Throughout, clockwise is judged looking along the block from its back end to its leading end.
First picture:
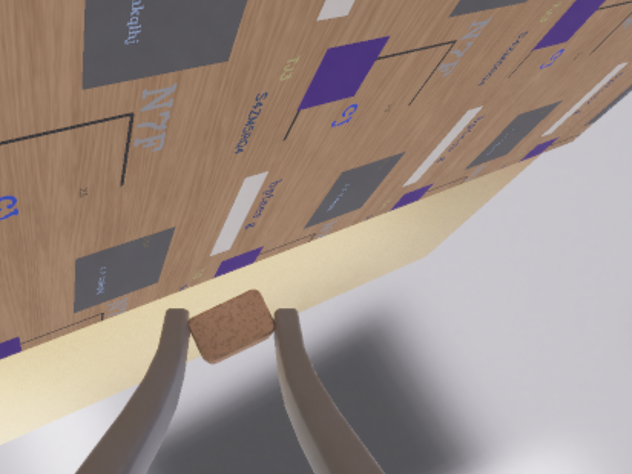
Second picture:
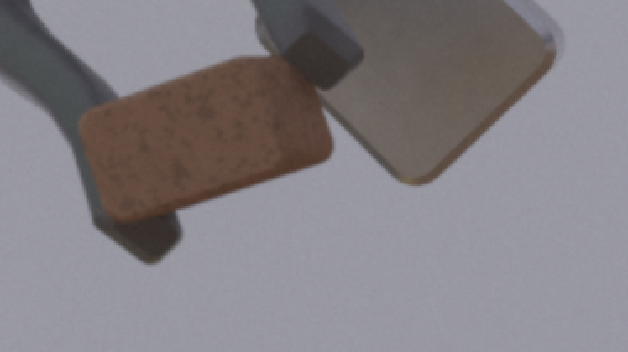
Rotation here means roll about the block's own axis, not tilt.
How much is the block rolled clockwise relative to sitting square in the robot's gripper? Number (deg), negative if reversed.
-25
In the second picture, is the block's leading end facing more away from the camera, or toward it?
Toward
